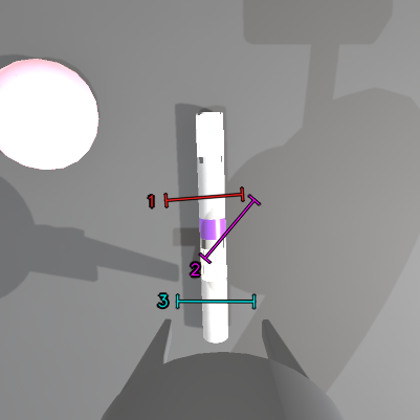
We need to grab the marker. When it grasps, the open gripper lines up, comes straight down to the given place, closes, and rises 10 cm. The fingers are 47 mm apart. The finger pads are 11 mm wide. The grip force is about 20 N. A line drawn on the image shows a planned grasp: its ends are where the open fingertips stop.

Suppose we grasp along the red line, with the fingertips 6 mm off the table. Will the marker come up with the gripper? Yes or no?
Yes
